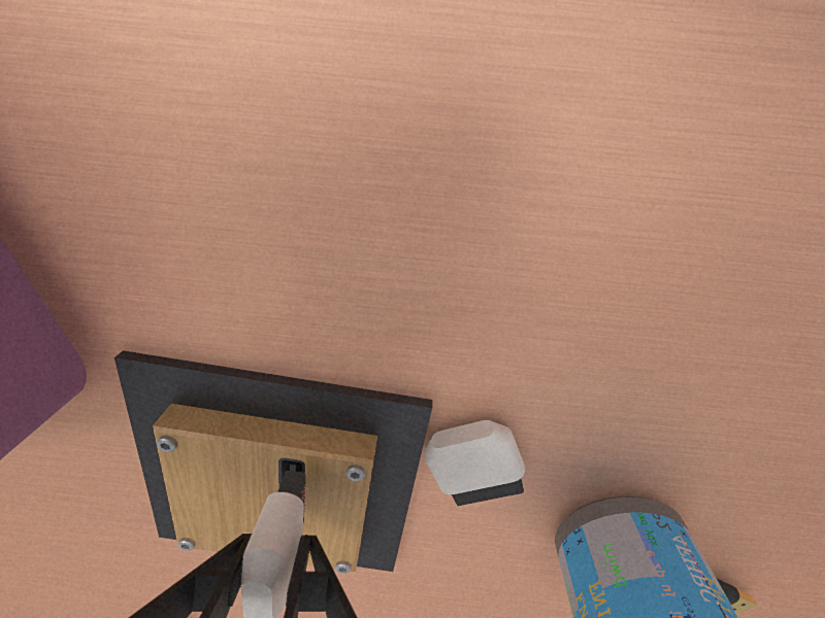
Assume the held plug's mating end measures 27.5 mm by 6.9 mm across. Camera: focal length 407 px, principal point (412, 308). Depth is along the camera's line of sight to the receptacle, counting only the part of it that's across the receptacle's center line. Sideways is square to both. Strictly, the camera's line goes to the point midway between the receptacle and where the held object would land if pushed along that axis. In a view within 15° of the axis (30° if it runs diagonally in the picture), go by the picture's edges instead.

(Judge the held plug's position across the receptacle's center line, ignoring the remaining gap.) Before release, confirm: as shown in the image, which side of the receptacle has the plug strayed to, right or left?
Right
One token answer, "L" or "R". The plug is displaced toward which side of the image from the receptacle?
R
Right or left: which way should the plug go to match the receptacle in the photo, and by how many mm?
Left, 2.6 mm
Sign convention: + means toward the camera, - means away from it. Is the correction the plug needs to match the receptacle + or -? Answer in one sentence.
The correction is -.
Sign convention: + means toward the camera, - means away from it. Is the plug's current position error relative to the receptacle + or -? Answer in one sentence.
The error is +.
